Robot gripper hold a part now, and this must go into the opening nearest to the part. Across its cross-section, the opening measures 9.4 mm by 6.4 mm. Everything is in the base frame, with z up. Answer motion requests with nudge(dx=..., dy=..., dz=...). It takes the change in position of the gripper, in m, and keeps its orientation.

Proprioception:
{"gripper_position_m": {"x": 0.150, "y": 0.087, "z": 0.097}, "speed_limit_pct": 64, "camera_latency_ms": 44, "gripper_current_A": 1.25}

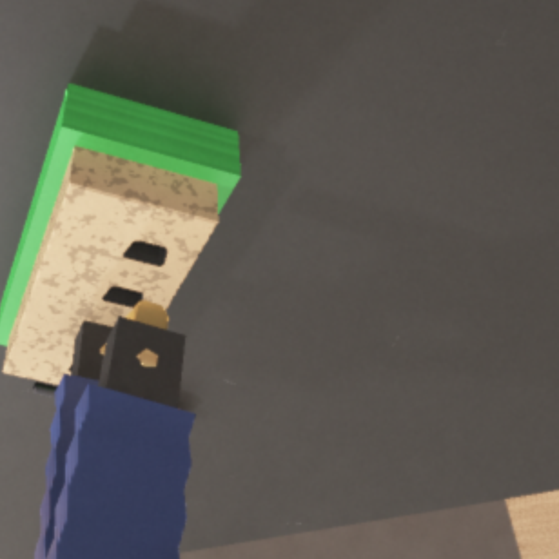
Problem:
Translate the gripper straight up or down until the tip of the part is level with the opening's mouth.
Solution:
nudge(dx=0.000, dy=0.000, dz=-0.018)

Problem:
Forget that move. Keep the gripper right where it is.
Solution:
nudge(dx=0.000, dy=0.000, dz=0.000)
